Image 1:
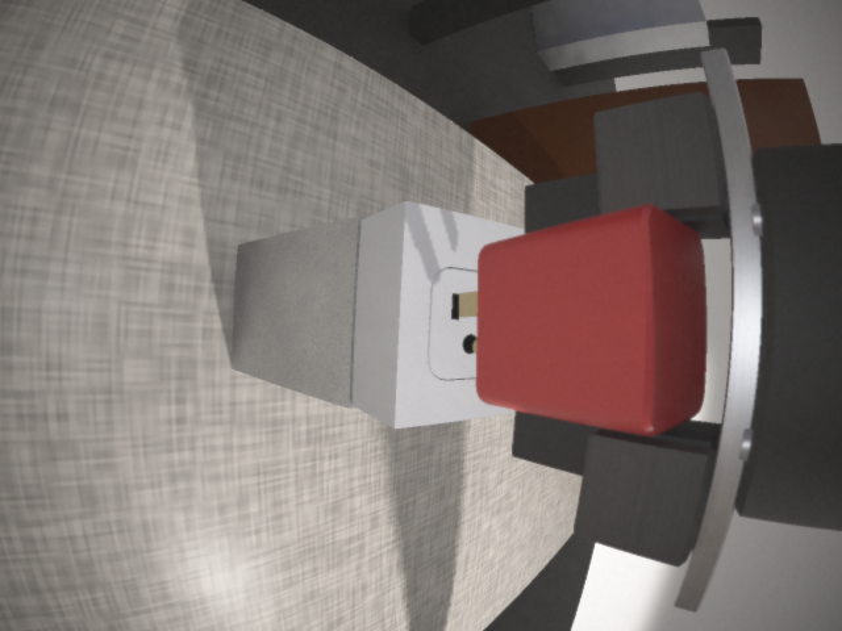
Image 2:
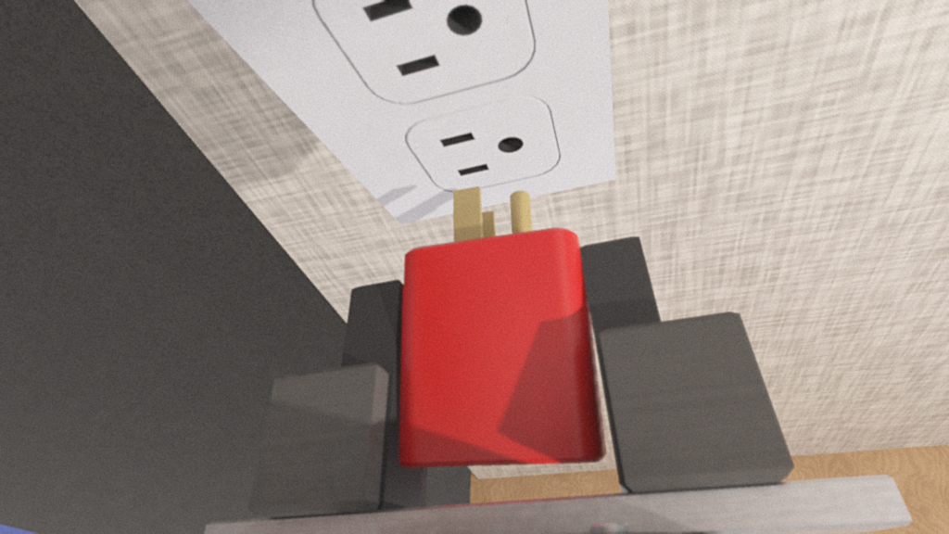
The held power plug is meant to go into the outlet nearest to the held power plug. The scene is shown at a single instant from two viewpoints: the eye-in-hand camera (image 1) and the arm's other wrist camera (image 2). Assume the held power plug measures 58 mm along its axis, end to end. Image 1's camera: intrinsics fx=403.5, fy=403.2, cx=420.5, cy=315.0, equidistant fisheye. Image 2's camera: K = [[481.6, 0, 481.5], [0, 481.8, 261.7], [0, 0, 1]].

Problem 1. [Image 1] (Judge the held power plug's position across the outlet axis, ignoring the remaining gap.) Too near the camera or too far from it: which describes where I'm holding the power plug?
Too near the camera.
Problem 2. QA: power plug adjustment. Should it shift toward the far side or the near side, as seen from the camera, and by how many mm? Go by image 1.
Far side, 6 mm
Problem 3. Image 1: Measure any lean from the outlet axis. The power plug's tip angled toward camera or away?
away
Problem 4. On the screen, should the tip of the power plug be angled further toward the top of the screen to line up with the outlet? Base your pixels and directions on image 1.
Yes
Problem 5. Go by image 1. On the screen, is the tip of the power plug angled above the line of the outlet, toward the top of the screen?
No
